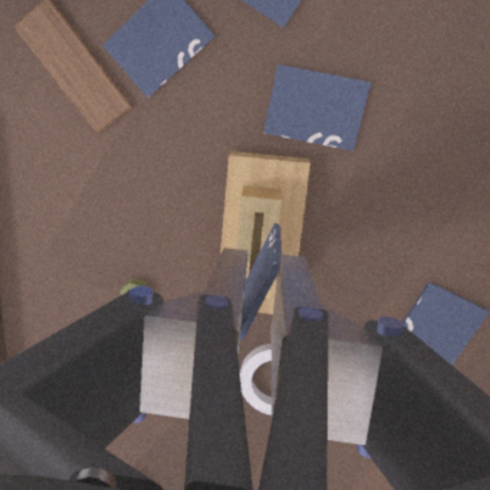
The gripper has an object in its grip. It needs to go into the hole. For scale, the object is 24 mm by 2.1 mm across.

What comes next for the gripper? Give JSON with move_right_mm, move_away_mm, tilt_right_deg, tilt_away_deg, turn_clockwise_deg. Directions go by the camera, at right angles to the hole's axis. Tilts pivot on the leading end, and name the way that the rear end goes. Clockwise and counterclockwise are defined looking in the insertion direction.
{"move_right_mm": -1.9, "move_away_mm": 0.1, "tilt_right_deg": 0, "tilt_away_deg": 0, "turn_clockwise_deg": -19}

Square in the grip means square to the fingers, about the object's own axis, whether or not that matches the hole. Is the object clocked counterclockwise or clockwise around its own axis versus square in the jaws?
Clockwise

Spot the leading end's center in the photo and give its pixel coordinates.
(261, 255)

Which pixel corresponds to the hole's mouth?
(256, 248)

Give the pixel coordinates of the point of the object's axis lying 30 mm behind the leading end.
(259, 298)

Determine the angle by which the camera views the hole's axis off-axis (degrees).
21°

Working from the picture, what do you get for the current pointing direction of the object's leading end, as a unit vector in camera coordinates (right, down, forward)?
[0.12, -0.24, 0.96]

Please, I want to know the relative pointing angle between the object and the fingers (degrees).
0°

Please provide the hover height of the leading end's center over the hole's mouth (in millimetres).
6.1 mm

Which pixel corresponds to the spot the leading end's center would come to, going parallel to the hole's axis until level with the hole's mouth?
(261, 248)

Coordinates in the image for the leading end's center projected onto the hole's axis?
(255, 255)
